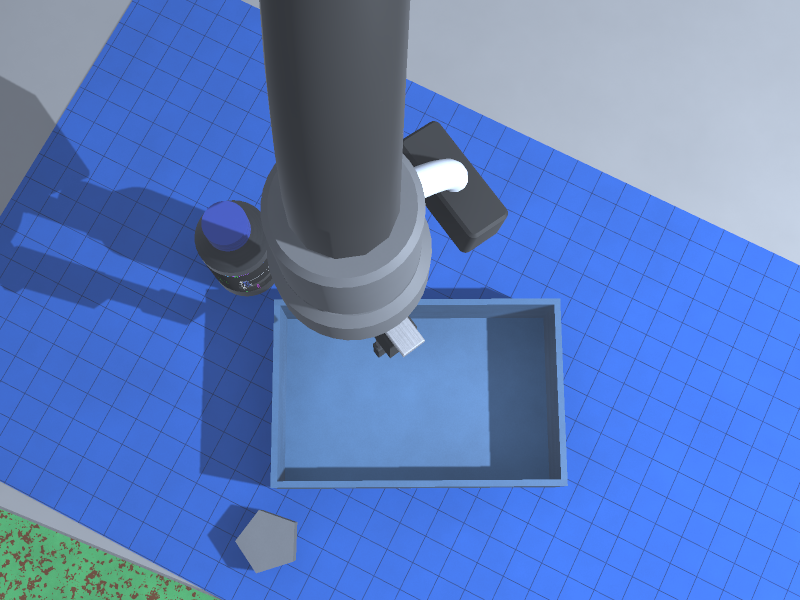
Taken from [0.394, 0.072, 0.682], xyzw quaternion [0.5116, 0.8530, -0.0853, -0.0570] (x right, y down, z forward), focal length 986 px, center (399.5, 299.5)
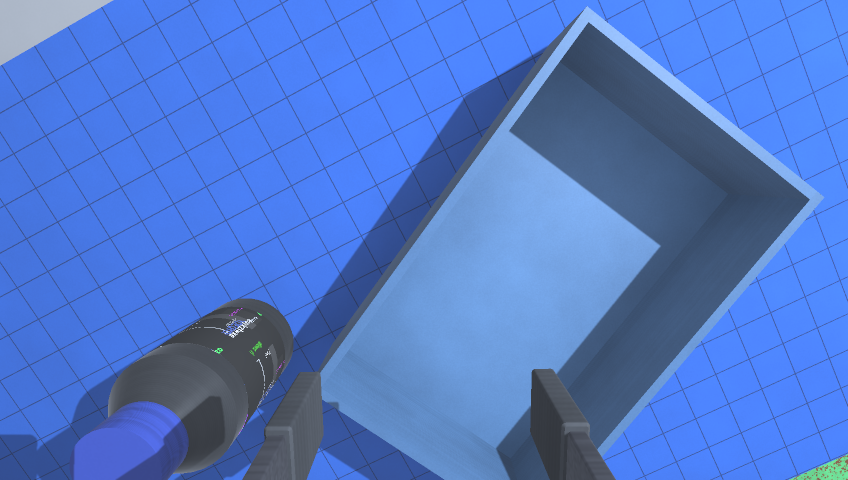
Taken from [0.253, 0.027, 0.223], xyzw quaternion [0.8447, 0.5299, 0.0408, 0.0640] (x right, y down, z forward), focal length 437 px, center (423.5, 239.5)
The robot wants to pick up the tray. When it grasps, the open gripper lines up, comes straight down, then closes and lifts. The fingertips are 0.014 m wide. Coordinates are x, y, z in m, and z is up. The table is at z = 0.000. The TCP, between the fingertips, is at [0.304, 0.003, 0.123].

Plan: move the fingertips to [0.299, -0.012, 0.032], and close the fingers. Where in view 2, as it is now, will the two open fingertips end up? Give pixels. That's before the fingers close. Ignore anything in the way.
[332, 303] and [445, 301]

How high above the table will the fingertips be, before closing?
0.032 m

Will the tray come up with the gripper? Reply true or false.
true
